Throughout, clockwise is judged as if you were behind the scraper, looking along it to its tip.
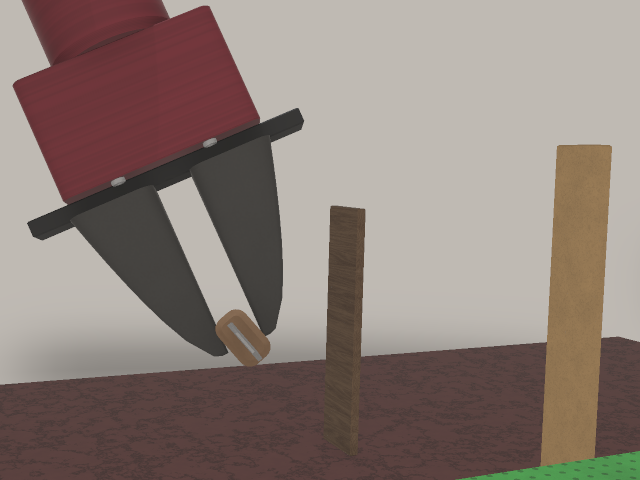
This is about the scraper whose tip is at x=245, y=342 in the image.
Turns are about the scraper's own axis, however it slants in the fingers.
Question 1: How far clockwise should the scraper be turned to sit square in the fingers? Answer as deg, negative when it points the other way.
-17.0
